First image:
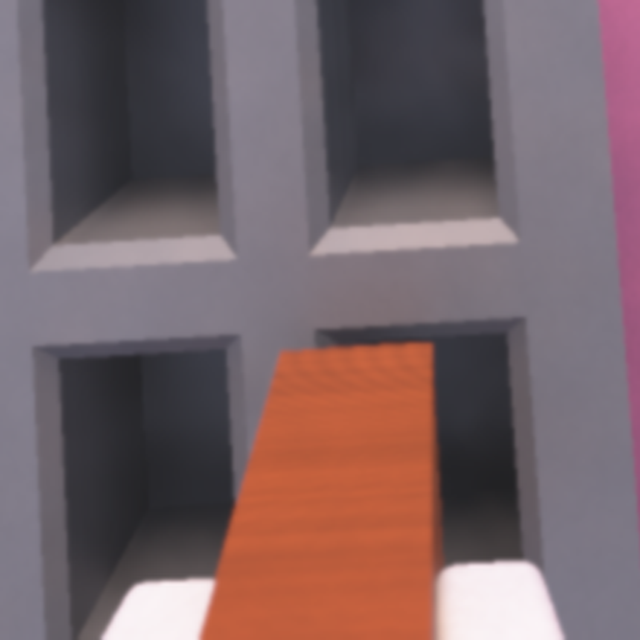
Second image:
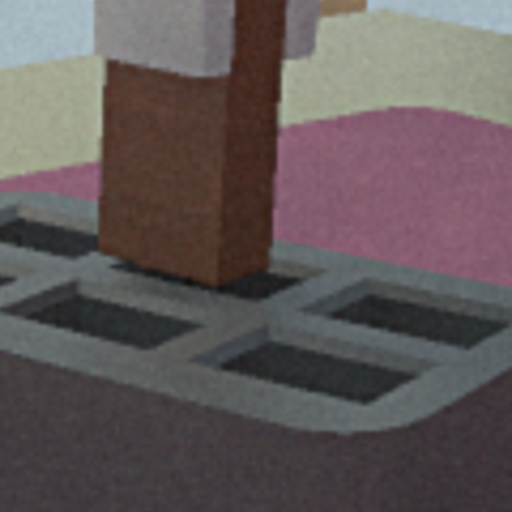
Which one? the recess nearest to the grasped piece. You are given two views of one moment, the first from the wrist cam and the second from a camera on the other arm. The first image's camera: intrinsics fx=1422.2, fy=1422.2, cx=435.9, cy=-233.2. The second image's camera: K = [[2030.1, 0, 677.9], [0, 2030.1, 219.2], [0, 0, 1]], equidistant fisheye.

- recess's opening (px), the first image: (430, 491)
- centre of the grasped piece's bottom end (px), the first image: (363, 479)
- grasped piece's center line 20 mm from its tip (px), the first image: (349, 613)
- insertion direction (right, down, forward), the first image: [0.04, 0.08, 1.00]
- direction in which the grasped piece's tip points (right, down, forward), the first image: [0.00, 0.04, 1.00]
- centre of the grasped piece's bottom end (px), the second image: (183, 261)
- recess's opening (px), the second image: (217, 268)
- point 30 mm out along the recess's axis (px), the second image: (217, 63)
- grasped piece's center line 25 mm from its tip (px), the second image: (191, 89)
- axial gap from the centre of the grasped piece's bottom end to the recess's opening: 2 mm
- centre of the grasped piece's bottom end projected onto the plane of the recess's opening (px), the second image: (183, 275)
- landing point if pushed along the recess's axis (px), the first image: (365, 469)
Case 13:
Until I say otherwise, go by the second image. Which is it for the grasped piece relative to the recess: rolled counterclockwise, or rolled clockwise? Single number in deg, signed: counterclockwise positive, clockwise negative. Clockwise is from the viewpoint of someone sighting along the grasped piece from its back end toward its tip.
-1
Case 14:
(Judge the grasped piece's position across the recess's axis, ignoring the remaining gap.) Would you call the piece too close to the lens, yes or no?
Yes
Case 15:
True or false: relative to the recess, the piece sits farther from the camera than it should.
False
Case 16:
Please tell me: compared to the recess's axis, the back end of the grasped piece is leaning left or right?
right
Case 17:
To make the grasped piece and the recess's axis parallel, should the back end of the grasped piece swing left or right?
left
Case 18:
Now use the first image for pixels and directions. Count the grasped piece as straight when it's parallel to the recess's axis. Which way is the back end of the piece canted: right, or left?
It's canted right.
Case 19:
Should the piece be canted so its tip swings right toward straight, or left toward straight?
Right
